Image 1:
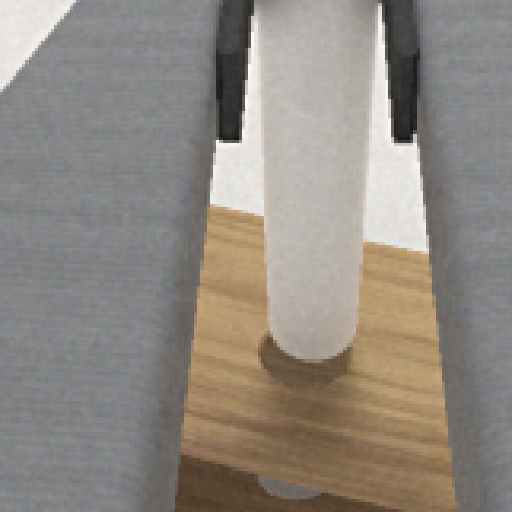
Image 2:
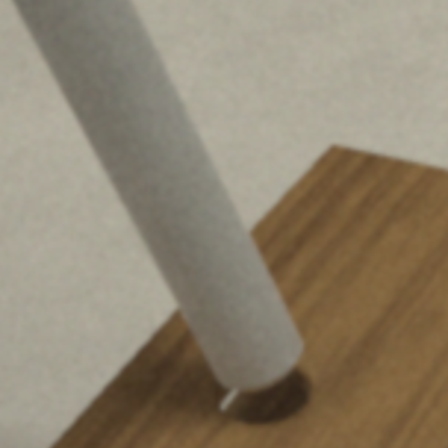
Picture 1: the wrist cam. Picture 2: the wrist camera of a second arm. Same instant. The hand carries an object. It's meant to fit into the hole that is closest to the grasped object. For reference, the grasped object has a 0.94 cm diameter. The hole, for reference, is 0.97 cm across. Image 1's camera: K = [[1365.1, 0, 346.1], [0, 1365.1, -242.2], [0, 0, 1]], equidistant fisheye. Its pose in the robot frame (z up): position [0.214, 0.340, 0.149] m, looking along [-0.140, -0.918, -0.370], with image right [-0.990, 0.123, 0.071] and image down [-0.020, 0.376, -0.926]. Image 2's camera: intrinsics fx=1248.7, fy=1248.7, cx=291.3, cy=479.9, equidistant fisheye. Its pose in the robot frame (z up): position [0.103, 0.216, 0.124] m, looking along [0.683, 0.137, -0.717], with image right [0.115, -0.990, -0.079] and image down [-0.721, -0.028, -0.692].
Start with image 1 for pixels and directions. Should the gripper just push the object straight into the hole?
Not yet. Swing the object's upper end 20° farther from the camera, pivoting on its tip. Move the object 0.7 mm left and 0.8 mm closer to the camera. Then guide it straight in.

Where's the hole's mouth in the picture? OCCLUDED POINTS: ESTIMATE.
x=304, y=353

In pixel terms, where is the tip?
x=313, y=326

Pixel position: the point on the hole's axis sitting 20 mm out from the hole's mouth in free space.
x=315, y=218

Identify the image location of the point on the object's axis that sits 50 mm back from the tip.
x=316, y=57

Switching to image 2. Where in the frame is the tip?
x=265, y=369

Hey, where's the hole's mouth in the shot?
x=263, y=390

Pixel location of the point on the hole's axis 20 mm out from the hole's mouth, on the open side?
x=243, y=232

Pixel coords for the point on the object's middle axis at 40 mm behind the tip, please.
x=84, y=22

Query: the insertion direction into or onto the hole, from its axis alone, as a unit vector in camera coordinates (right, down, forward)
[0.08, 0.69, 0.72]

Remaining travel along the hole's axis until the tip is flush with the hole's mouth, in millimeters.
3.6 mm

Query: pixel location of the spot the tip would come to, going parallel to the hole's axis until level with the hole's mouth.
x=268, y=395

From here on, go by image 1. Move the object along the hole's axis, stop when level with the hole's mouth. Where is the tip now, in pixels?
x=311, y=348
